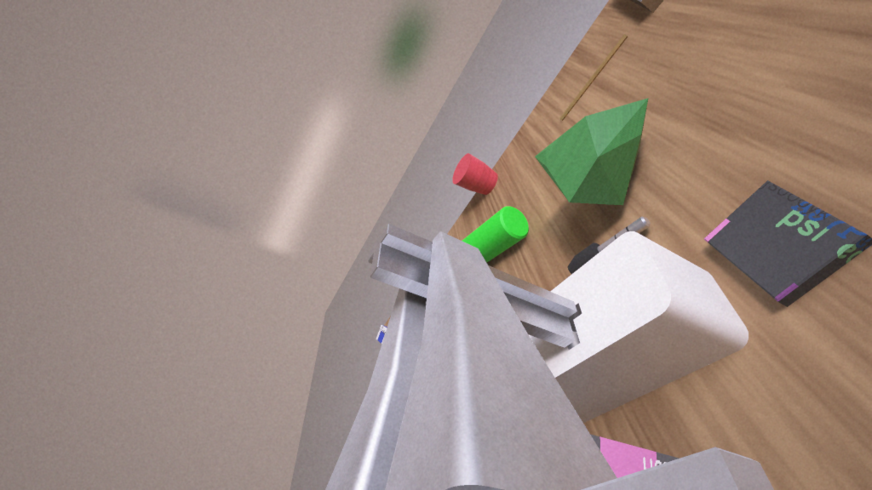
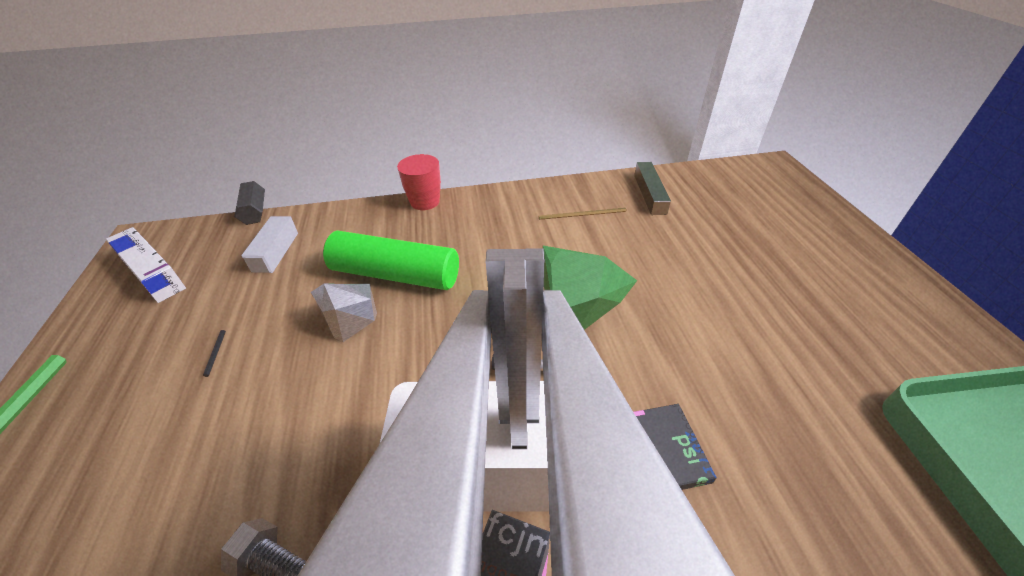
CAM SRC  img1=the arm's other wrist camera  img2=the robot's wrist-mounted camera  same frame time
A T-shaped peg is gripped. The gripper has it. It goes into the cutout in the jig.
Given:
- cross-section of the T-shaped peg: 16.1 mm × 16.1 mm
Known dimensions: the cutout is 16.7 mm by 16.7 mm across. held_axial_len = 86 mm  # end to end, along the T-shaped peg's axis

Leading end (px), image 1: (565, 327)
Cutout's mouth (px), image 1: (569, 329)
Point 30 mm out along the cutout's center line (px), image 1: (512, 306)
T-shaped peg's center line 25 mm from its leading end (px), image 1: (518, 309)
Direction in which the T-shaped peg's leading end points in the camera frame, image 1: [0.86, 0.36, 0.36]
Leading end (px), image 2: (519, 426)
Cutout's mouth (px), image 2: (519, 429)
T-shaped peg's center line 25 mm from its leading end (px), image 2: (518, 392)
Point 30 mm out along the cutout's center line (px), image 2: (518, 388)
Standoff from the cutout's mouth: 2 mm
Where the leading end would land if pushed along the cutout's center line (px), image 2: (519, 429)
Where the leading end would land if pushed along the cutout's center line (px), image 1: (569, 328)
